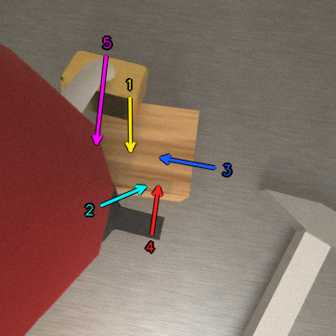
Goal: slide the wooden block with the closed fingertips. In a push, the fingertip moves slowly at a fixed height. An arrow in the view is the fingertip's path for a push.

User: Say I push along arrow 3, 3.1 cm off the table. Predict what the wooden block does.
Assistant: It slides along with almost no turn.

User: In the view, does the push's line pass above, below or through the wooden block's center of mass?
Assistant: Through it

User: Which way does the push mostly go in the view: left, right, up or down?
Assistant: left

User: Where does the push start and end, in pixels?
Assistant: From [214, 167] to [161, 158]
